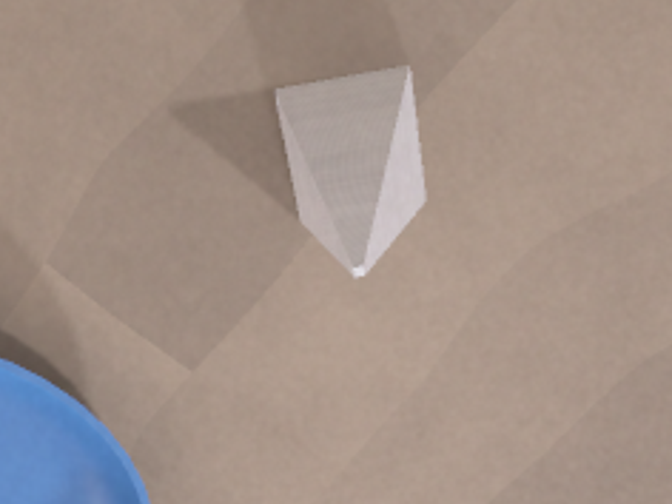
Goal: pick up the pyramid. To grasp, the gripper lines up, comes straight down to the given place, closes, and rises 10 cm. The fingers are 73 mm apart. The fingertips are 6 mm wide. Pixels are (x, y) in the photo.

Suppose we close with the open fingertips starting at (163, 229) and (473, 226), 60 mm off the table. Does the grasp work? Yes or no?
Yes
